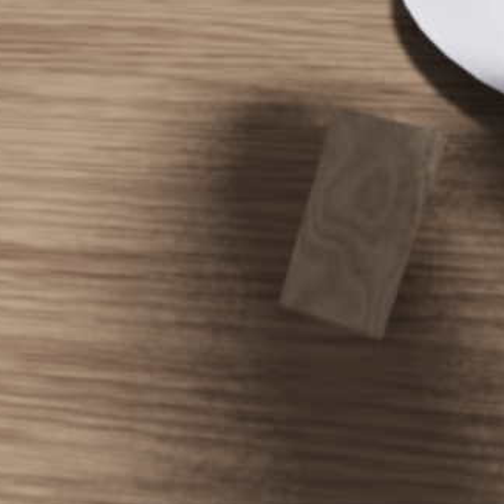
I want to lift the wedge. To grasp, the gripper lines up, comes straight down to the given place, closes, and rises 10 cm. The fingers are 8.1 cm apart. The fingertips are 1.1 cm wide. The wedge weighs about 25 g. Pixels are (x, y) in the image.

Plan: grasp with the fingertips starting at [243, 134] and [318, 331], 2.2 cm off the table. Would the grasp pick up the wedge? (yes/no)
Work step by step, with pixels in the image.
Way in: clear.
Between the pads: nothing. They close 0.4 cm to the side of it.
Answer: no
